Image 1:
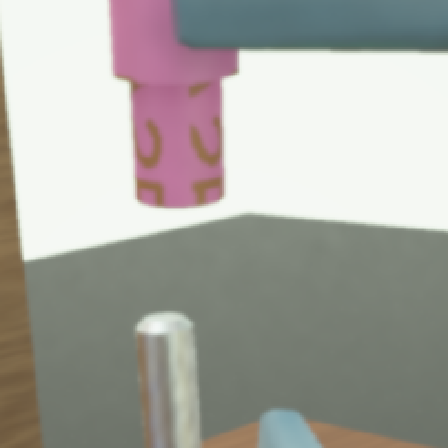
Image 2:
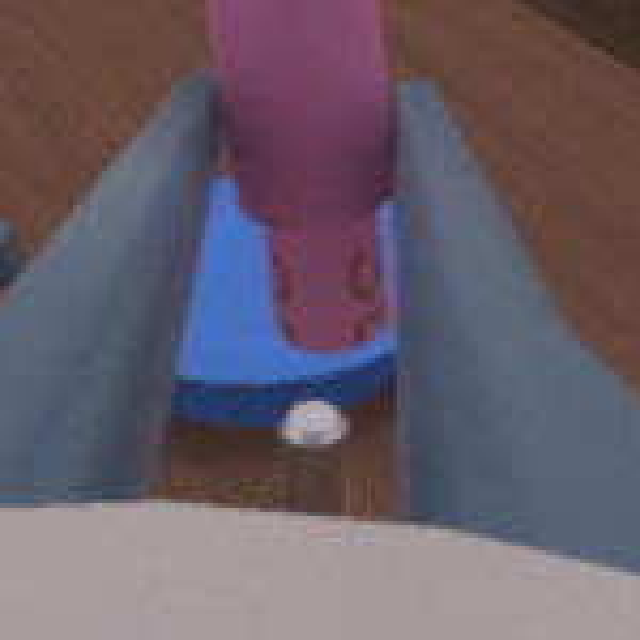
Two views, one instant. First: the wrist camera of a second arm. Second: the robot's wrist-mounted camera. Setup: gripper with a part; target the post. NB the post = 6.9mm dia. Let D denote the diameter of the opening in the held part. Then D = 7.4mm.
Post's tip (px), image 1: (163, 318)
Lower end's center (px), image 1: (180, 198)
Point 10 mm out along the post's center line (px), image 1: (157, 235)
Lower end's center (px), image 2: (333, 322)
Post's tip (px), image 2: (313, 416)
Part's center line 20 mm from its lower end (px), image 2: (309, 136)
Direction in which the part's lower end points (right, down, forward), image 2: [0.09, 0.91, 0.41]
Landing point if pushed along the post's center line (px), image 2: (333, 438)
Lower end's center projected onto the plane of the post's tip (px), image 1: (188, 311)

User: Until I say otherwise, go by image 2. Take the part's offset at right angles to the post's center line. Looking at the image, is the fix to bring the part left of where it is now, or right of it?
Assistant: The fix is to bring it left.

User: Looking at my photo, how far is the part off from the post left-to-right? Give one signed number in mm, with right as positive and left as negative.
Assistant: +2 mm

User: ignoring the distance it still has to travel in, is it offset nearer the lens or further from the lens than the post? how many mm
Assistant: nearer the lens, 4 mm

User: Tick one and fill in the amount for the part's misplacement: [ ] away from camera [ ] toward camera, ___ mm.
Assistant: Toward camera, 4 mm

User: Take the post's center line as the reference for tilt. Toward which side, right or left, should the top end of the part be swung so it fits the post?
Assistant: right

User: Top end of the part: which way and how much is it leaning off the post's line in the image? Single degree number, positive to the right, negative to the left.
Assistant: -6°

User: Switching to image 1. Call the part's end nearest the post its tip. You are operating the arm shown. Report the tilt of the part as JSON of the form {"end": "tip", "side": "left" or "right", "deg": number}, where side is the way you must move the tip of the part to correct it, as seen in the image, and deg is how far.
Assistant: {"end": "tip", "side": "right", "deg": 2}

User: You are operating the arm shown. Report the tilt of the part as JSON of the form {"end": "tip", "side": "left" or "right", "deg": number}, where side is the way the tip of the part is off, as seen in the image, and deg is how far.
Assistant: {"end": "tip", "side": "left", "deg": 2}
